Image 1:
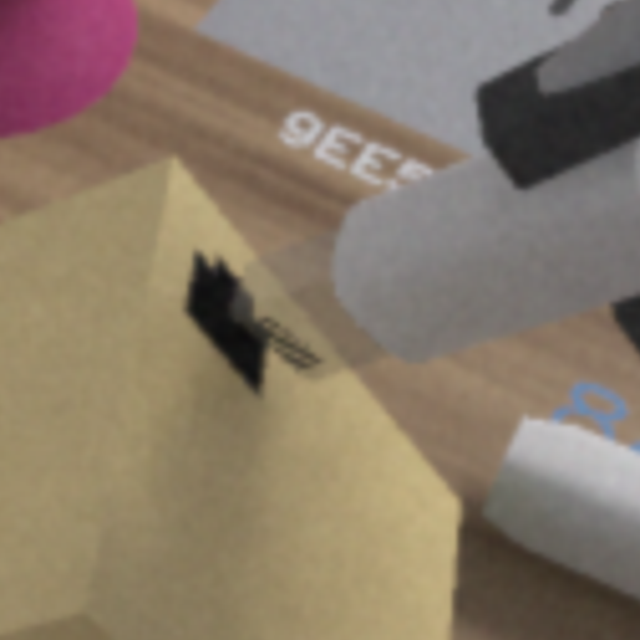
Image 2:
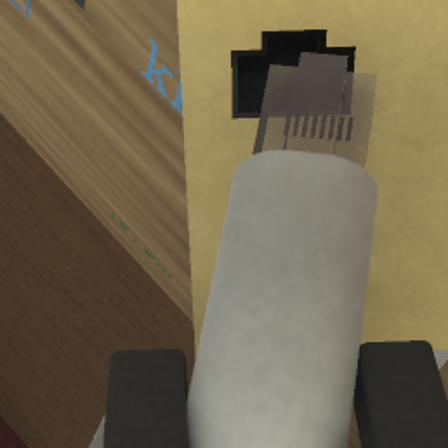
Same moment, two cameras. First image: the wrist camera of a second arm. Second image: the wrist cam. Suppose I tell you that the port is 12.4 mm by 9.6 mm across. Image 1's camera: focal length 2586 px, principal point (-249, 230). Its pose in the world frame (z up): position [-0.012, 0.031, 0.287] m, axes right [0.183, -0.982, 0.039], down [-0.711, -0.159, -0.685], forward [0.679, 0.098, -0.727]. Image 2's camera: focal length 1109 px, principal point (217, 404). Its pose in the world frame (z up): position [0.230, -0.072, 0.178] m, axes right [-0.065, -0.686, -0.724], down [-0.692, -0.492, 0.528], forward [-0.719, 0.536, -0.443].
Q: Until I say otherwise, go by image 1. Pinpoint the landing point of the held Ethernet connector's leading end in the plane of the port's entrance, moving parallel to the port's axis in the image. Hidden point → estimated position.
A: (245, 333)
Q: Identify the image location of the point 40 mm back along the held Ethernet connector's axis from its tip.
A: (602, 207)
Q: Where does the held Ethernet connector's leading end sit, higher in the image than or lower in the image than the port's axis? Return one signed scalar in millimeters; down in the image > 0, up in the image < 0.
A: 1
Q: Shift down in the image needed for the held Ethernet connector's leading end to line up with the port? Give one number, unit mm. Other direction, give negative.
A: -1
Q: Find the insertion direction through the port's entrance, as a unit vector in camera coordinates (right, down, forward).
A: [-0.74, 0.31, 0.59]
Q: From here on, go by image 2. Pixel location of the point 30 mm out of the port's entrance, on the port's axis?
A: (314, 258)
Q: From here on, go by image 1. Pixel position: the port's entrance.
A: (227, 323)
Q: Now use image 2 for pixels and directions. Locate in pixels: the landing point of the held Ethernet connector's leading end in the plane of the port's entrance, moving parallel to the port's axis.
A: (319, 72)
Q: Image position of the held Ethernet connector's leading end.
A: (322, 90)
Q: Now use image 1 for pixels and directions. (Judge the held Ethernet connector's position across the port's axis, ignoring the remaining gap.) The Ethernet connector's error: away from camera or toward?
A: Away from the camera.
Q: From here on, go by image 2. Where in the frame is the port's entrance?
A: (292, 83)
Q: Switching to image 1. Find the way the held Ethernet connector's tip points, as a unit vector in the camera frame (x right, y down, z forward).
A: [-0.54, 0.28, 0.79]
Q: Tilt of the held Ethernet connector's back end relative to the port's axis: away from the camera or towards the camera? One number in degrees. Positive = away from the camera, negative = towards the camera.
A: -16.5
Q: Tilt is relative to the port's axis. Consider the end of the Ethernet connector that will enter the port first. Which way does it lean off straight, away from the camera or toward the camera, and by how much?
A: Away from the camera, 16.5°
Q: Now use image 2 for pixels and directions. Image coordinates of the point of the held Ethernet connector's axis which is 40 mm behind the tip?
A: (271, 401)
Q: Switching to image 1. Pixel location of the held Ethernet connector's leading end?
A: (276, 322)
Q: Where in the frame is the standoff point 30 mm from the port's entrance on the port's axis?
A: (506, 229)
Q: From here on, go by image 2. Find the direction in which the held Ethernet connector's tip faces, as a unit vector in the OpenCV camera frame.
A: [0.16, -0.86, 0.48]
